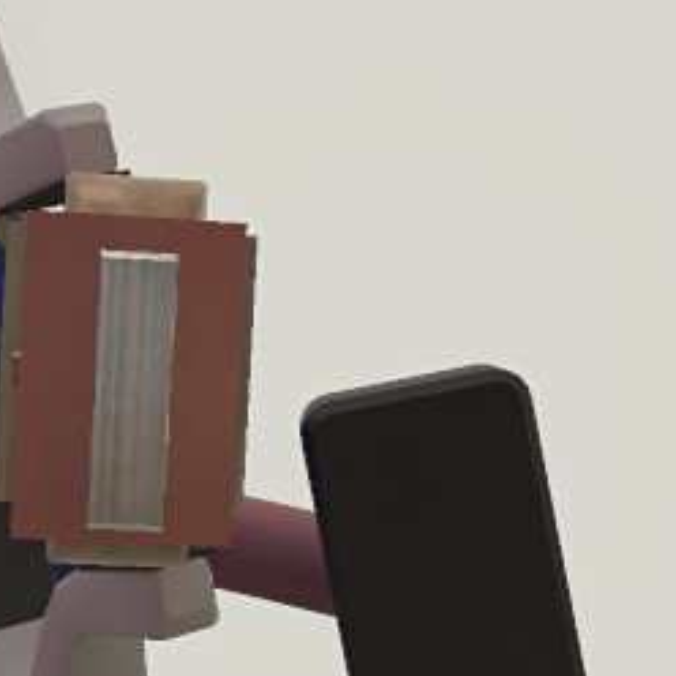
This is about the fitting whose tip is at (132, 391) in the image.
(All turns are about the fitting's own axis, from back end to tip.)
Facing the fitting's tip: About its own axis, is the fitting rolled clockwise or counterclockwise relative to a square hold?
Clockwise

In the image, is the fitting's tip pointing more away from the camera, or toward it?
Toward
